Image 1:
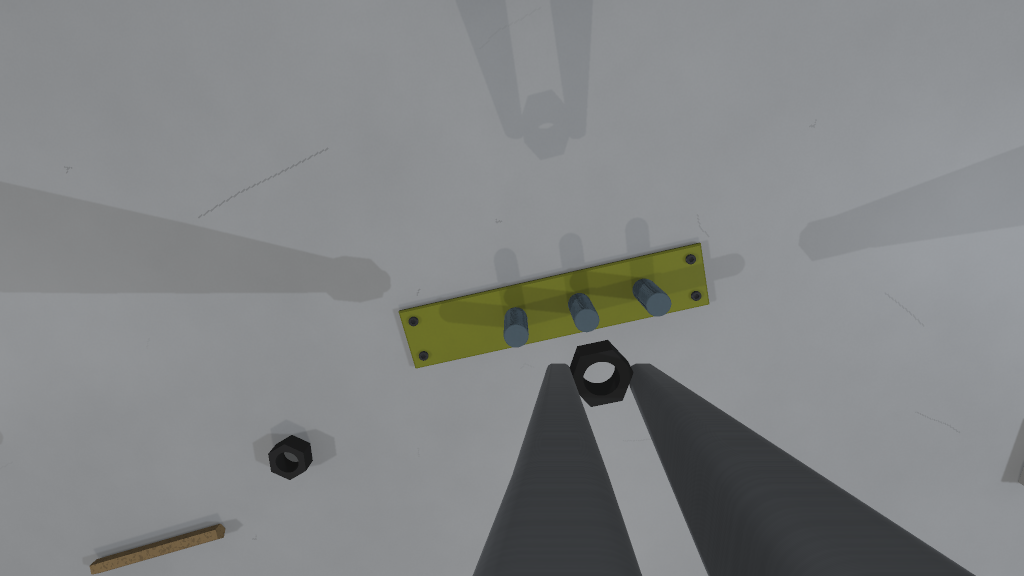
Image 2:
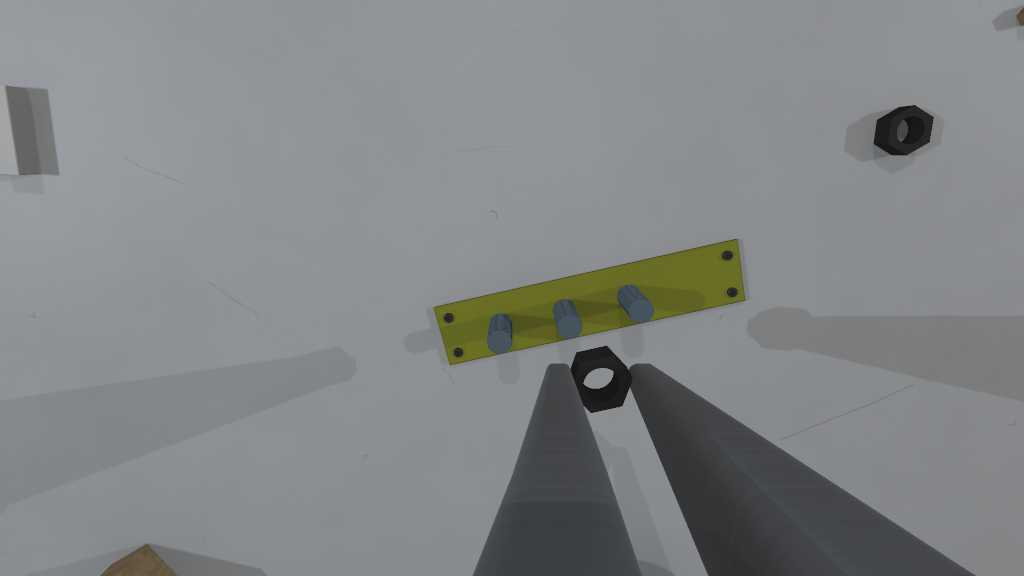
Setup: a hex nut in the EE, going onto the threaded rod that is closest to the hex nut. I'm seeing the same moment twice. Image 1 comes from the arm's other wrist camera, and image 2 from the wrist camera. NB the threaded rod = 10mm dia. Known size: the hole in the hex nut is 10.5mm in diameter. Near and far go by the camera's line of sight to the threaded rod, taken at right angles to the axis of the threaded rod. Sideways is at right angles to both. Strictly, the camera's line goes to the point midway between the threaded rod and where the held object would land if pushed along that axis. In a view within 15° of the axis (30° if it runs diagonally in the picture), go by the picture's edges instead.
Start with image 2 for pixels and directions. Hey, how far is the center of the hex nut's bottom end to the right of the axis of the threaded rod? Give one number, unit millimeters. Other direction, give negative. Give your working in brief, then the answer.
Leading end at [596, 372], threaded rod at [570, 327]
Gap along the axis ≈ 44.0 mm
Pushed straight on, it lands at [578, 326]
Its miss has a component of 8.0 px to the right
Scale that way ≈ 2.61 px/mm
Offset = 8.0 / 2.61 = 3.1 mm
So: 3.1
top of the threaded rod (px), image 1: [586, 320]
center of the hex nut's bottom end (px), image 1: [597, 367]
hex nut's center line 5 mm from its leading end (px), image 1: [599, 373]
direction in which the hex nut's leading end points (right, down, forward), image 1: [0.02, -0.25, 0.97]
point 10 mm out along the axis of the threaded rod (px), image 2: [573, 336]
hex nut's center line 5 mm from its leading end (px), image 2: [599, 379]
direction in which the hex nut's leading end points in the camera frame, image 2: [-0.02, -0.25, 0.97]
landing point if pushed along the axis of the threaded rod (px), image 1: [578, 321]
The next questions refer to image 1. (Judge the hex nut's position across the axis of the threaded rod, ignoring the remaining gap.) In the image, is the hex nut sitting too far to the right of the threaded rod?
No
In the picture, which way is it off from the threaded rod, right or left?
left
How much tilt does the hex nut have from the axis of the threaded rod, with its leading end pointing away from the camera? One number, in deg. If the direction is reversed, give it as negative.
0
